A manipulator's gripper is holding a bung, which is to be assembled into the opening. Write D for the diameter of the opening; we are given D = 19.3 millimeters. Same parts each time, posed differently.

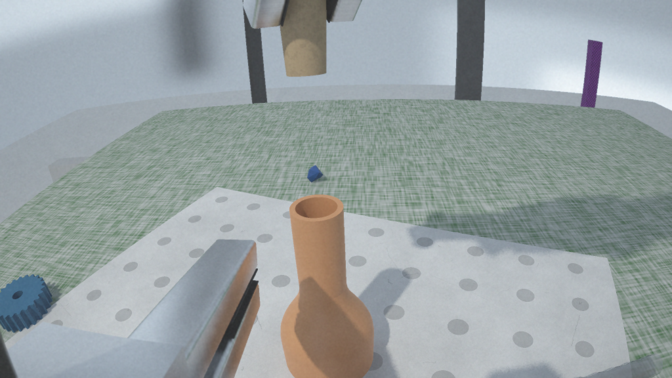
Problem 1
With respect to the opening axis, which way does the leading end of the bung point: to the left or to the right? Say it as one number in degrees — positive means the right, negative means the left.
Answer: 0

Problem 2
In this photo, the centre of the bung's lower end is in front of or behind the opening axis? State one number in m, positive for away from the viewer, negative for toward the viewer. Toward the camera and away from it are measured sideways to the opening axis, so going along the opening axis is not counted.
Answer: 0.000

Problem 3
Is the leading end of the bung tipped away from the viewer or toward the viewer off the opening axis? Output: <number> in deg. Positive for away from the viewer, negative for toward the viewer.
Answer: -3

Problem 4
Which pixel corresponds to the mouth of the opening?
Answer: (316, 207)

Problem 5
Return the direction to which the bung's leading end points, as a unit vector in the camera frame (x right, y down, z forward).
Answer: [0.05, 0.91, 0.41]

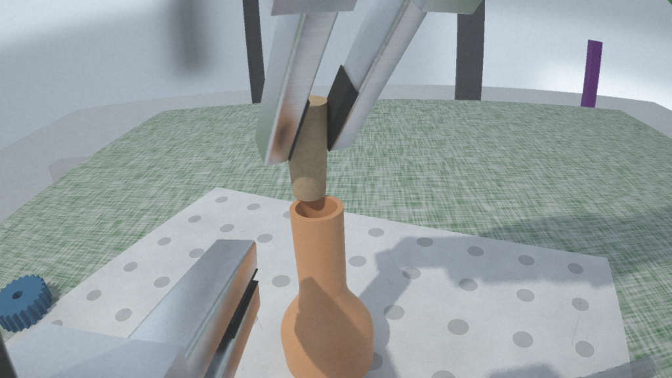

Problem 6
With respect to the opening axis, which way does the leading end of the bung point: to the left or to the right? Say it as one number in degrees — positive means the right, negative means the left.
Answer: -1

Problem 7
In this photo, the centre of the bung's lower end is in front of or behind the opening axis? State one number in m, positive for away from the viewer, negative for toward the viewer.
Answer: 0.012

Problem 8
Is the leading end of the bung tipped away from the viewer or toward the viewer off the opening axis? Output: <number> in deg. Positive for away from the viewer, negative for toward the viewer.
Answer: 4

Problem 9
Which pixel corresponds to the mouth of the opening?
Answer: (316, 207)

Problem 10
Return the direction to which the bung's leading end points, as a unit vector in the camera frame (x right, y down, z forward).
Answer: [0.01, 0.86, 0.51]

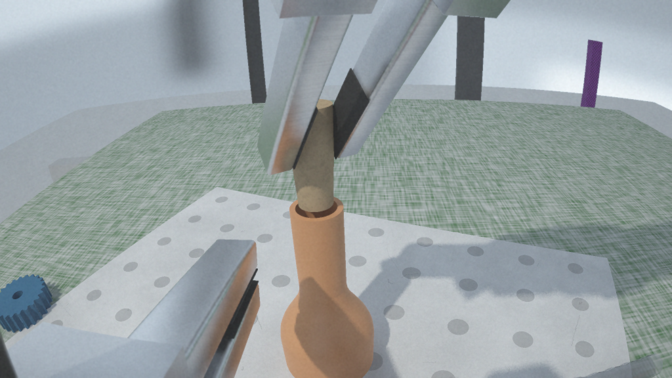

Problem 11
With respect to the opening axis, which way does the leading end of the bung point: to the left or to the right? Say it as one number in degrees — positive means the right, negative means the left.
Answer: 0

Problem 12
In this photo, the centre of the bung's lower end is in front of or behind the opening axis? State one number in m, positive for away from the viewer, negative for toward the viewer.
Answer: 0.000

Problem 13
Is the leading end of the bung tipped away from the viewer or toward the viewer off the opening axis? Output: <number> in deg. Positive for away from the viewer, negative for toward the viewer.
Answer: 0

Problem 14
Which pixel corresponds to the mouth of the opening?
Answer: (316, 207)

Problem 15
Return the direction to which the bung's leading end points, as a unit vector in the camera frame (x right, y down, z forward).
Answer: [0.04, 0.89, 0.45]

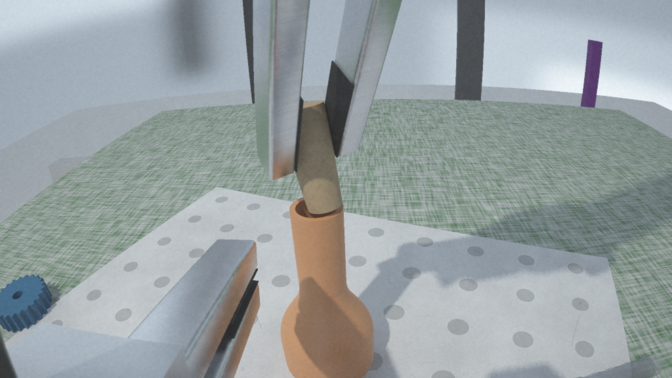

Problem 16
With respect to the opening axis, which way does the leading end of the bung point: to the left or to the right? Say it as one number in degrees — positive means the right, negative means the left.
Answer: 9

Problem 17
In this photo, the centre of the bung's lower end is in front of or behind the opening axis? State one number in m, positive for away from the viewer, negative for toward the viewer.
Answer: -0.002

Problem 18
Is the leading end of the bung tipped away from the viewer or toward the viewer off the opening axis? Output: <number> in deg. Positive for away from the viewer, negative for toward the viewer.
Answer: -7

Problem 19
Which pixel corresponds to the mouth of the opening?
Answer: (316, 207)

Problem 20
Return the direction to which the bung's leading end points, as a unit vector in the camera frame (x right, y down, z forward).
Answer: [0.21, 0.91, 0.35]

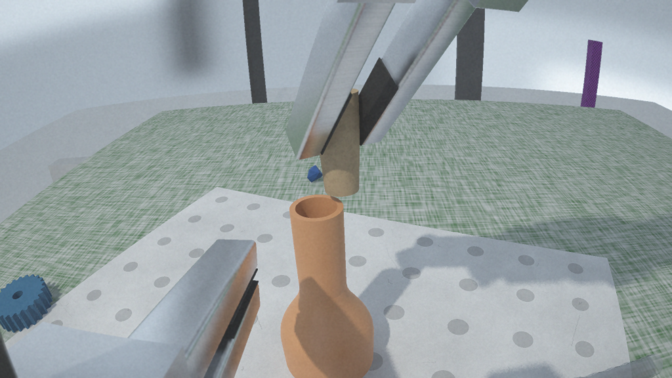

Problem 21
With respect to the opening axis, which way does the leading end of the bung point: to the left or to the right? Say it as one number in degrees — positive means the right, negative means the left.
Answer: 1

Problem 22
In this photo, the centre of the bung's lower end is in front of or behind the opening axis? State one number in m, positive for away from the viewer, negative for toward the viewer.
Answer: 0.006

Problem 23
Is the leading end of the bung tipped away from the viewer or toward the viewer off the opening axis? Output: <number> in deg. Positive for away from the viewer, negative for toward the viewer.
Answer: -2

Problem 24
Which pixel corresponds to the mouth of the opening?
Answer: (316, 207)

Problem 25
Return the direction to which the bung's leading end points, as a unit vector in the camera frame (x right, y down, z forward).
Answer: [0.06, 0.91, 0.42]

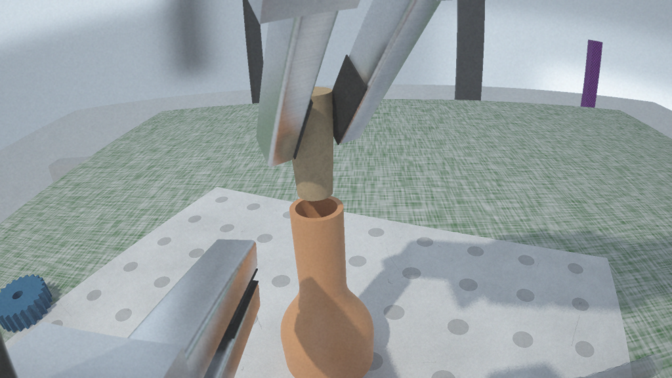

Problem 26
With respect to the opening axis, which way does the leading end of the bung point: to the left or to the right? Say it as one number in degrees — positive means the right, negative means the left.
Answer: 0

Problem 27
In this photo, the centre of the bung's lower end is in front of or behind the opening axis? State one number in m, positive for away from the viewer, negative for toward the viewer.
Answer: 0.000

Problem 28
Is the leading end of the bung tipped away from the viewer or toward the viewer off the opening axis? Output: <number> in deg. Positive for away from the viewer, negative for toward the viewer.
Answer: 0

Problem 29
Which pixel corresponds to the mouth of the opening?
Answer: (316, 207)

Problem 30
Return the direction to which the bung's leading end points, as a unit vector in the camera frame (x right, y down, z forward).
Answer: [0.04, 0.89, 0.45]

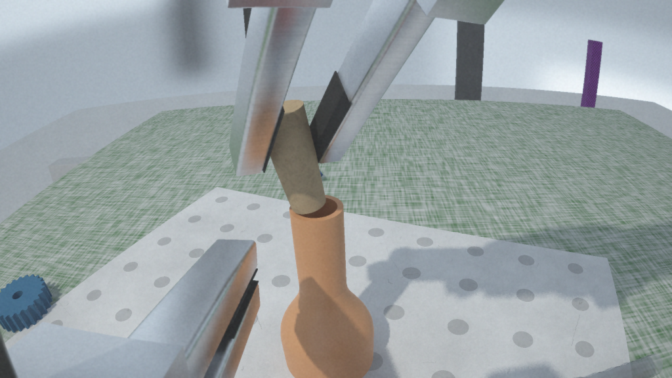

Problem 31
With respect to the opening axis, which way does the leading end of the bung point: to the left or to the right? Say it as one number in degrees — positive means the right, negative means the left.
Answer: 11

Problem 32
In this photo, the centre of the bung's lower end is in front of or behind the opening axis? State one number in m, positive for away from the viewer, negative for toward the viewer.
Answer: -0.001

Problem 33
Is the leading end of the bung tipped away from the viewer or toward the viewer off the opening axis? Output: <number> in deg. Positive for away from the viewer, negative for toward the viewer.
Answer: 4

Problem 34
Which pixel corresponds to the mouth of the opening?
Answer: (316, 207)

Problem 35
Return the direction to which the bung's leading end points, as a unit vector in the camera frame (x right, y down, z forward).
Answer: [0.21, 0.83, 0.52]

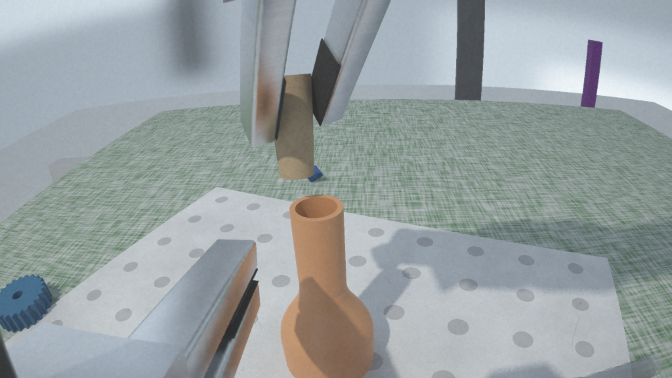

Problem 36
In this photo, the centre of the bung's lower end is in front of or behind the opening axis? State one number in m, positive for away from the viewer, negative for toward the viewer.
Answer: 0.009

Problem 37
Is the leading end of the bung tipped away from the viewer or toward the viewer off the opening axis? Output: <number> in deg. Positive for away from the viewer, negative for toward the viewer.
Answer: -9

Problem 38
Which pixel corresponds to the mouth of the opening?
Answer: (316, 207)

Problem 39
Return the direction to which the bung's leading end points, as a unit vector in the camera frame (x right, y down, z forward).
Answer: [0.05, 0.95, 0.31]
